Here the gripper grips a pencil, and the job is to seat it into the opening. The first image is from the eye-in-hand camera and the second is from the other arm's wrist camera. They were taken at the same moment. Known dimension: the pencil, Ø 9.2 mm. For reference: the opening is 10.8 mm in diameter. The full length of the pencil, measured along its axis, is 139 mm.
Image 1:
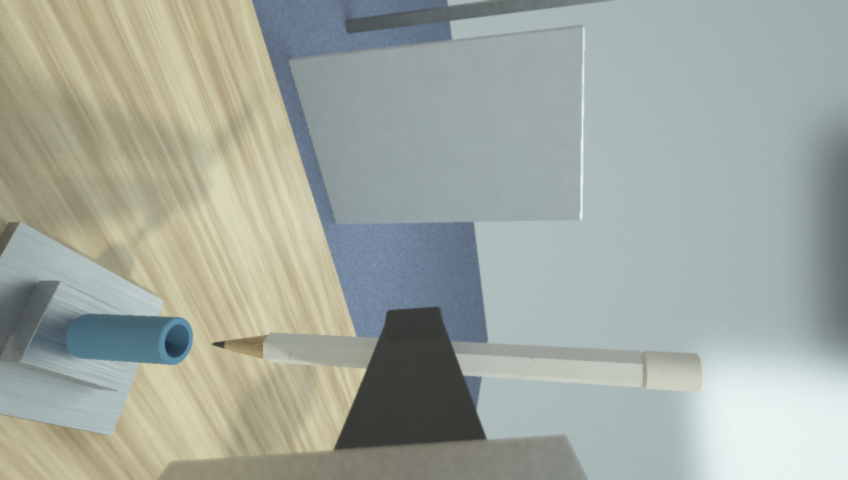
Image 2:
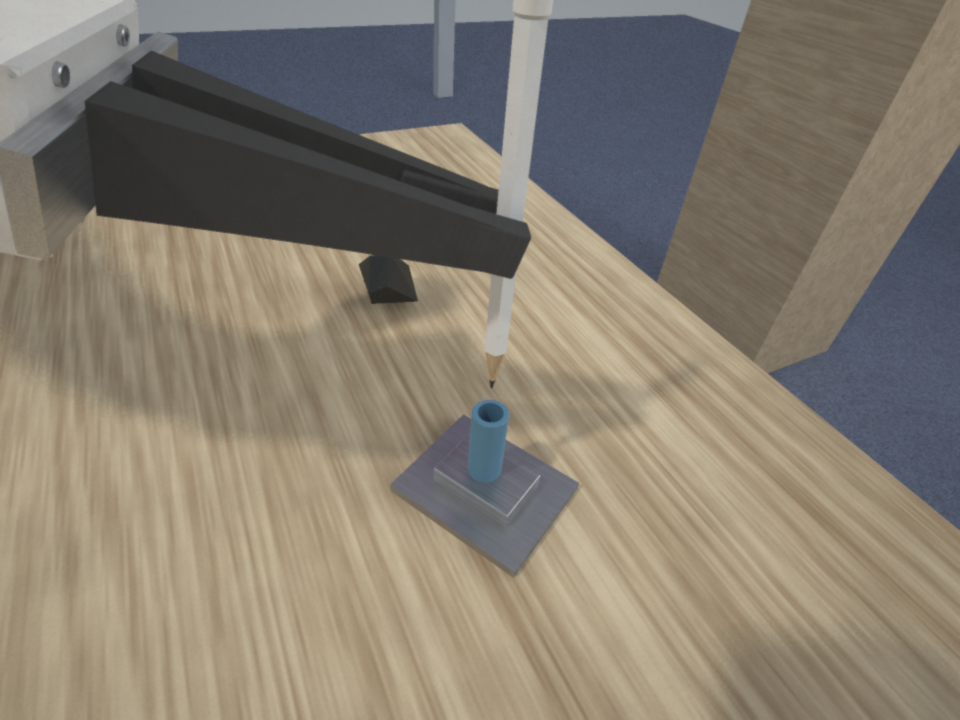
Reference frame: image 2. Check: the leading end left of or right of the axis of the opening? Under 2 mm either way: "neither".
neither
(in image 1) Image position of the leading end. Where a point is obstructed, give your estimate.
[213, 343]
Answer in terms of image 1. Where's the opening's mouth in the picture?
[177, 340]
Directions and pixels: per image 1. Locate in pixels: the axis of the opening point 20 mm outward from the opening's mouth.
[230, 343]
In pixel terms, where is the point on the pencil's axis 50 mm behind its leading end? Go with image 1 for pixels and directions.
[360, 352]
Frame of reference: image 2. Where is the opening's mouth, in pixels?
[490, 412]
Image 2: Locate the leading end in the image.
[491, 387]
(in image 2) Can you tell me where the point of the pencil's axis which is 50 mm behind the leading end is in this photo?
[503, 280]
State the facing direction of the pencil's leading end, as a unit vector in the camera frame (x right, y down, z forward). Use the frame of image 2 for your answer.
[-0.06, 0.74, 0.67]
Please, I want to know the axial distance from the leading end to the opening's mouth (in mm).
14.3 mm
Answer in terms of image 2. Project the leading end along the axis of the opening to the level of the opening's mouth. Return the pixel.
[488, 412]
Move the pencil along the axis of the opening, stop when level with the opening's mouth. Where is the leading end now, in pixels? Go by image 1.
[175, 341]
